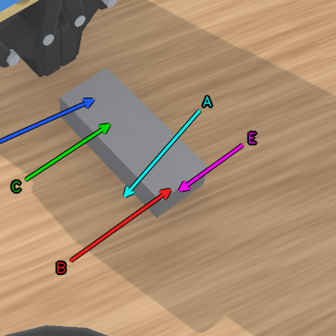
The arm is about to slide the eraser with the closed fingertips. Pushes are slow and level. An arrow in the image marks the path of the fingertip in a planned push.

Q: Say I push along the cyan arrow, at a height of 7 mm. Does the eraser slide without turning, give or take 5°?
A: No
